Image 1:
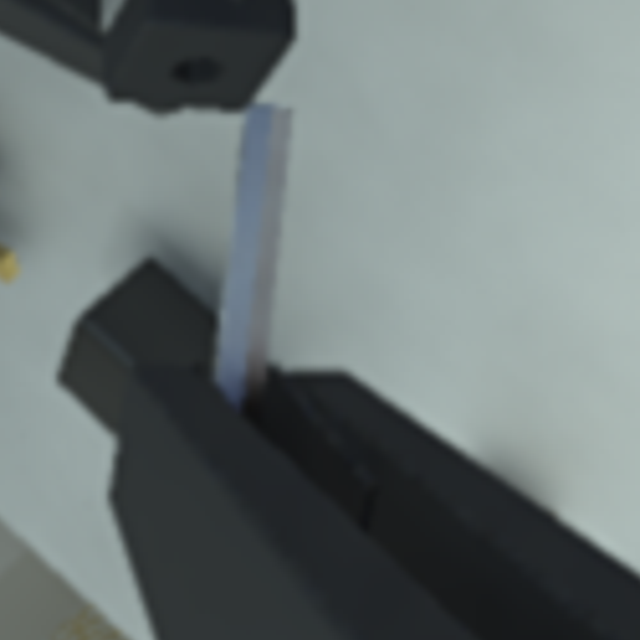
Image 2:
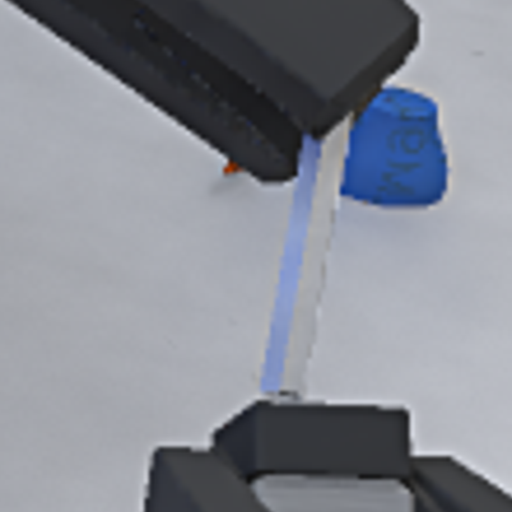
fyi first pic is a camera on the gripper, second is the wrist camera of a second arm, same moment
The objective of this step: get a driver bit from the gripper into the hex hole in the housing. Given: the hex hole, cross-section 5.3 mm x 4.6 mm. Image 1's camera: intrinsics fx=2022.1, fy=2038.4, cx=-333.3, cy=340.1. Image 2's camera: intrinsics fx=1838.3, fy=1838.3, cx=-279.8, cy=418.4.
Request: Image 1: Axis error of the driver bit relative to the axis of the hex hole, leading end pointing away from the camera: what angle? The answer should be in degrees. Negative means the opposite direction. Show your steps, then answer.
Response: If it were straight, the driver bit would be seen about 61° from end-on
It's seen about 69° from end-on
Its rear end leans 69 - 61 = 8° away from the camera, so its leading end points toward the camera
Answer: -8
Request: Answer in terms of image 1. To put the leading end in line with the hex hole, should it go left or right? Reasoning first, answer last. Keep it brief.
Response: Leading end at [268, 110], hex hole at [197, 71]
Gap along the axis ≈ 3.7 mm
Pushed straight in, it lands at [266, 75]
Its miss has a component of 67.9 px right
Scale that way ≈ 11.08 px/mm
Offset = 67.9 / 11.08 = 6.1 mm
Answer: left
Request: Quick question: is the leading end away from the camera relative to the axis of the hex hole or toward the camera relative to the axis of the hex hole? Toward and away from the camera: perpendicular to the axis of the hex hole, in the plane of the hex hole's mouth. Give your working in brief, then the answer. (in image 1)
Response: Image 1: leading end at [268, 110], hex hole at [197, 71]
Image 2: leading end at [281, 398], hex hole at [307, 420]
Let g be the gap along the axis, d the offset away from image 1's camera, and s the offset to the right in image 1
s ≈ 6.1 mm
In image 1 it looks 4.1 mm out along the axis: 0.87 g + 0.5 d - 0.01 s = 4.1
In image 2 it looks -2.4 mm across the axis (right is positive): 0.78 d - 0.63 s = -2.4
Solving: g = 3.7 mm, d = 1.8 mm
Answer: away
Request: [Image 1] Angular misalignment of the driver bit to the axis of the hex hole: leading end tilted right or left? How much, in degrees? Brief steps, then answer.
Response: Leading end at [268, 110]
20 mm back along its center line: [245, 317]
If it were straight, that would be at [279, 308]
The difference has a component of 34.0 px left
At about 11.56 px/mm, that's 34.0 / 11.56 = 2.9 mm
Its rear end leans asin(2.9 / 20) = 8° that way, so its leading end points right
Answer: 8 degrees right
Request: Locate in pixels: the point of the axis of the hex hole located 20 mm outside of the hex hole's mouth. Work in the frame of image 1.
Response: [206, 266]
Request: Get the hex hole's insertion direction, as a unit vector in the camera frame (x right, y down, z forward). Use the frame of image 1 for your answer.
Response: [0.06, -0.92, 0.38]
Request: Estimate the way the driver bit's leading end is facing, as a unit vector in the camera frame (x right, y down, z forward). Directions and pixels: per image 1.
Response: [0.17, -0.96, 0.23]
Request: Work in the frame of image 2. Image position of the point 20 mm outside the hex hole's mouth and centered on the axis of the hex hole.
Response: [300, 223]
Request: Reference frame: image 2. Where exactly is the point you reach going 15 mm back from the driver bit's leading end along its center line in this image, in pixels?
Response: [305, 255]
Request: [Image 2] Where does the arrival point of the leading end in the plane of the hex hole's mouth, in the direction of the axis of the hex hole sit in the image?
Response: [282, 433]
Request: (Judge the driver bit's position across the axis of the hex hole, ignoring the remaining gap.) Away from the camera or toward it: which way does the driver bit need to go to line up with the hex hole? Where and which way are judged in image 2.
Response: toward
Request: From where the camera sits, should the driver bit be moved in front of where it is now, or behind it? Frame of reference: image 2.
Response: in front
